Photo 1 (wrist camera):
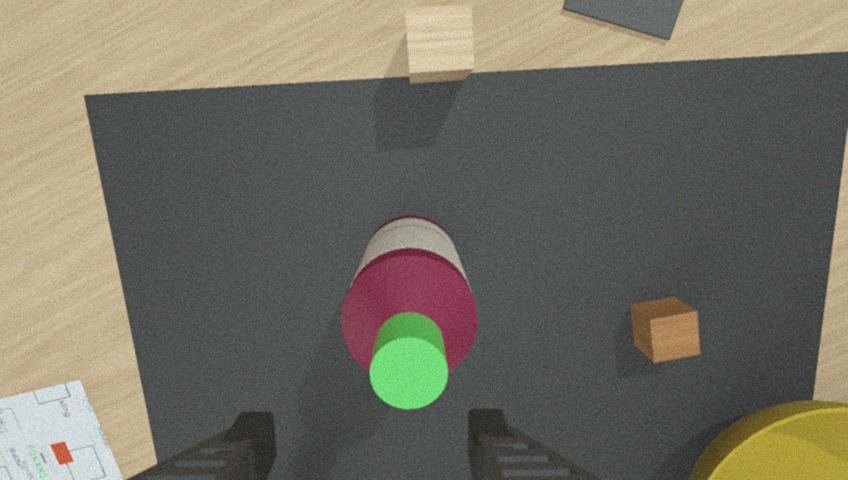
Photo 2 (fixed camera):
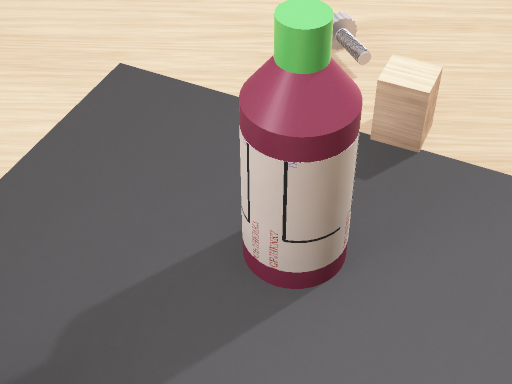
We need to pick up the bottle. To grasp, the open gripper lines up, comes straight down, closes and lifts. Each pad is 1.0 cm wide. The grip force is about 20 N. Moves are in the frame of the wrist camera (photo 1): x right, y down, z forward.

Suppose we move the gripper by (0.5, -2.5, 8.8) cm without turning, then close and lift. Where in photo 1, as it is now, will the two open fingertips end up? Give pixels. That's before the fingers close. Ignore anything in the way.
(353, 288) and (459, 287)

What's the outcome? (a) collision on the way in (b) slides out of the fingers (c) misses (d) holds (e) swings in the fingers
b
